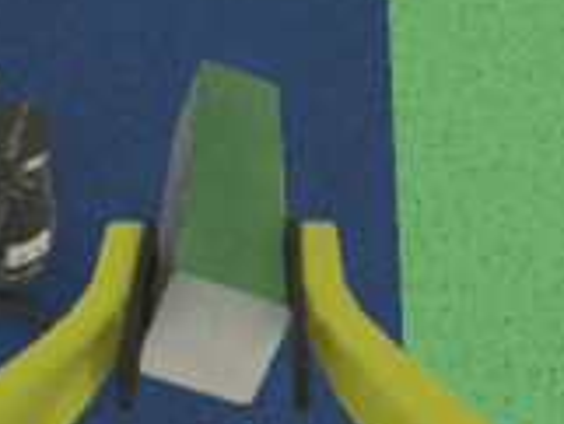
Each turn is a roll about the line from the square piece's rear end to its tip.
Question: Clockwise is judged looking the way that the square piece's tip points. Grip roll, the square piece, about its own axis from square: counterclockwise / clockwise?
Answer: Clockwise
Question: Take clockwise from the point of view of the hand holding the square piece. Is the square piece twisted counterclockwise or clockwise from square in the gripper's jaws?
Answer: Clockwise
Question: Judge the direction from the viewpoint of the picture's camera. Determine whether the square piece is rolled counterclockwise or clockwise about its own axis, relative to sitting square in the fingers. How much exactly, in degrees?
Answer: Clockwise, 21°
